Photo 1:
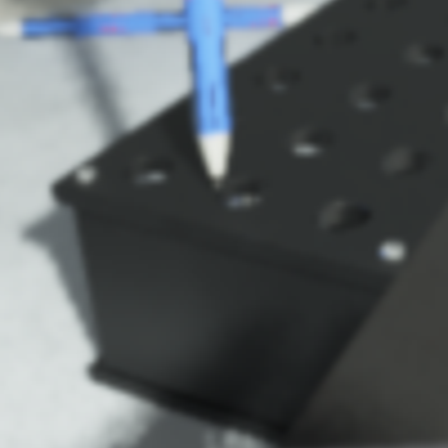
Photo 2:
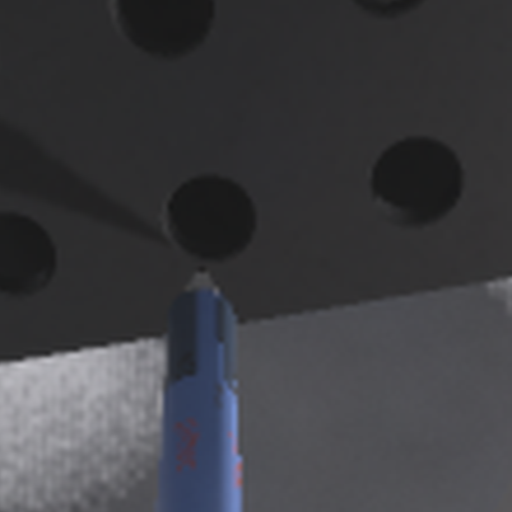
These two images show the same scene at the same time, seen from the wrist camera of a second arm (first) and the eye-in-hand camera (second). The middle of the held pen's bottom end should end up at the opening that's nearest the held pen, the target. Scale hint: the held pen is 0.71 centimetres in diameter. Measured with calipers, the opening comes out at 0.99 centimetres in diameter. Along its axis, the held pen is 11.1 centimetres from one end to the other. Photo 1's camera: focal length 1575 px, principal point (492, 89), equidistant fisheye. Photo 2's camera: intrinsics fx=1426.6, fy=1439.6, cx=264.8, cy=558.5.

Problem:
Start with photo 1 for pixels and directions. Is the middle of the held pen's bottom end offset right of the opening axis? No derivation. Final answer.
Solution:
no
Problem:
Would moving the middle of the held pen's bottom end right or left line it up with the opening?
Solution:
right
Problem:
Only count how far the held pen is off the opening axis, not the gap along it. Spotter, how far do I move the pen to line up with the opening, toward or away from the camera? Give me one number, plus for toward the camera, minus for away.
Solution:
-2.4 mm
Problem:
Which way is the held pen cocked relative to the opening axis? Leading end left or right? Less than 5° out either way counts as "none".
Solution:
none
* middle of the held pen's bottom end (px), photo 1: (218, 187)
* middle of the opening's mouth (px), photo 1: (240, 191)
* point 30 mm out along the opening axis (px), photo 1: (222, 49)
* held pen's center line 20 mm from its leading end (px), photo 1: (210, 92)
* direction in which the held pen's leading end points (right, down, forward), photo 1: [0.00, 0.91, 0.42]
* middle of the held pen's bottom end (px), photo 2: (201, 269)
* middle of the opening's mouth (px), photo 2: (208, 219)
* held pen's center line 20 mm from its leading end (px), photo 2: (200, 350)
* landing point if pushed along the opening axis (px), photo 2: (202, 258)
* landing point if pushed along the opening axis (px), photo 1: (219, 199)
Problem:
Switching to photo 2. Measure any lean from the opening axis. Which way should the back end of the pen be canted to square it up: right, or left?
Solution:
It should be canted left.
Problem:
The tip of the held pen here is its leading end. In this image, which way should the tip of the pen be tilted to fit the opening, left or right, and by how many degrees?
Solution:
Right, 2 degrees
